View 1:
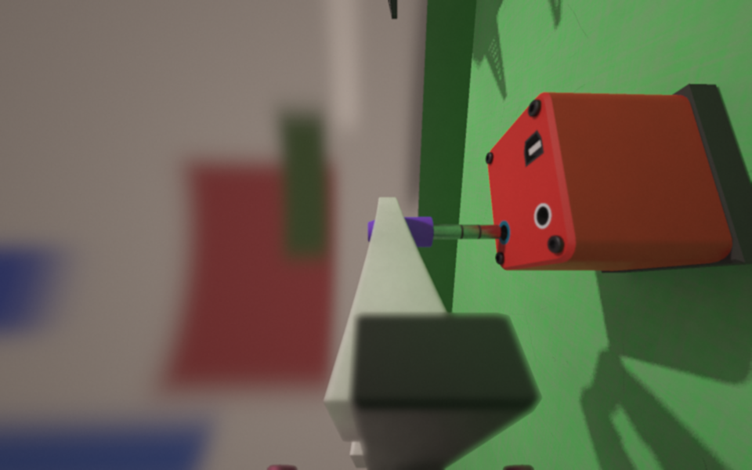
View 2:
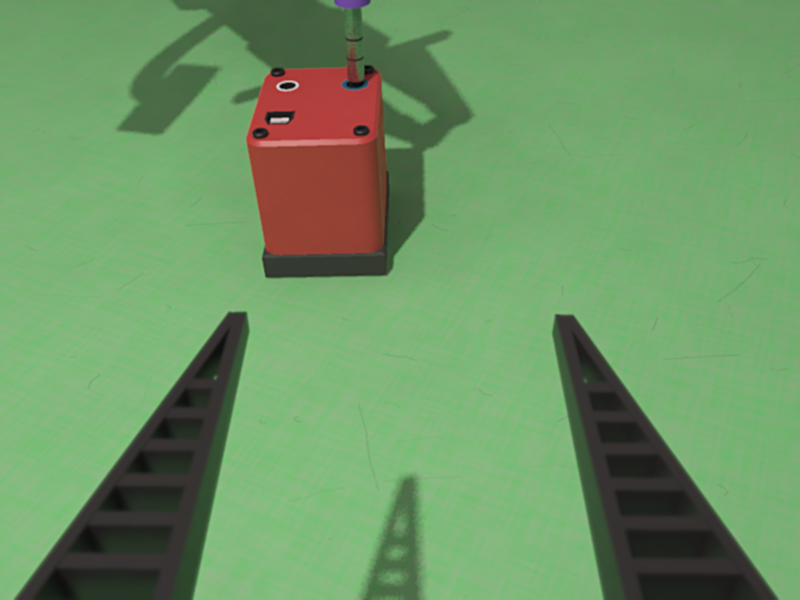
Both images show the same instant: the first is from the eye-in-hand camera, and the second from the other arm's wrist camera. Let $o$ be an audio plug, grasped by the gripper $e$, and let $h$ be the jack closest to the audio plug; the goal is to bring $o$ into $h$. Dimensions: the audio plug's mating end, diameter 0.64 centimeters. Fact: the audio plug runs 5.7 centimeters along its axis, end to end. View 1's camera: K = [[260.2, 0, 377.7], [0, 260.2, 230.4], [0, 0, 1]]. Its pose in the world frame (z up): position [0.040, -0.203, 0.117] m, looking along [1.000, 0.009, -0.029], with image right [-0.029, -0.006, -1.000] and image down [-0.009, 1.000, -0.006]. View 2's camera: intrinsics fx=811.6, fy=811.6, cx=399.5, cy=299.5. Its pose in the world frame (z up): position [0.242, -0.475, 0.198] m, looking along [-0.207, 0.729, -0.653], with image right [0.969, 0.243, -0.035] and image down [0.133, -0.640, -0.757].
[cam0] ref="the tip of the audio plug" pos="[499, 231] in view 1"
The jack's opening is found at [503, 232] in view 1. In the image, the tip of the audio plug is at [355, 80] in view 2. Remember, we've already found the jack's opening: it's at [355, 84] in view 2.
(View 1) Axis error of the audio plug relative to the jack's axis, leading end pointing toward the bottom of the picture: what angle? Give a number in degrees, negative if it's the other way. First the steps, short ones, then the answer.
Leading end at [499, 231]
50 mm back along its center line: [384, 231]
If it were straight, that would be at [384, 231]
The difference has a component of 0.7 px toward the bottom of the picture
At about 2.32 px/mm, that's 0.7 / 2.32 = 0.3 mm
Its back end leans asin(0.3 / 50) = 0° that way
Answer: 0

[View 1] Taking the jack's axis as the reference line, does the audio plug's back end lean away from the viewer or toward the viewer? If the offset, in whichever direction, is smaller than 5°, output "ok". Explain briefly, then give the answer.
If it were straight, the audio plug would be seen about 63° from end-on
It's seen about 65° from end-on
Its back end leans 65 - 63 = 2° away from the viewer, so its leading end points toward the viewer
Answer: ok

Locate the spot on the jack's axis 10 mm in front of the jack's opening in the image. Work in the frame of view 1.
[480, 232]

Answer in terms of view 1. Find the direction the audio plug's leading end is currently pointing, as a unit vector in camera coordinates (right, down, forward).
[1.00, 0.00, 0.00]

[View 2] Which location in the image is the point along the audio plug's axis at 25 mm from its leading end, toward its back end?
[353, 15]

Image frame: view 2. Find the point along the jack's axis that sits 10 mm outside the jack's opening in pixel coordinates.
[353, 59]

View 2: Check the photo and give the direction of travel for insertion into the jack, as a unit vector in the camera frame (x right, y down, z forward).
[0.04, 0.76, 0.65]

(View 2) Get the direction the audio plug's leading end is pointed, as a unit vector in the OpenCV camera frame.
[0.01, 0.76, 0.65]

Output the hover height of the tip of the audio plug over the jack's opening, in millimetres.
1.6 mm

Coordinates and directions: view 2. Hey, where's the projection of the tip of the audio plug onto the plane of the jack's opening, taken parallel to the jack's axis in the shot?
[356, 84]

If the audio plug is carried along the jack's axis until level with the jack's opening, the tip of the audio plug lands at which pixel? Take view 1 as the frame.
[503, 231]
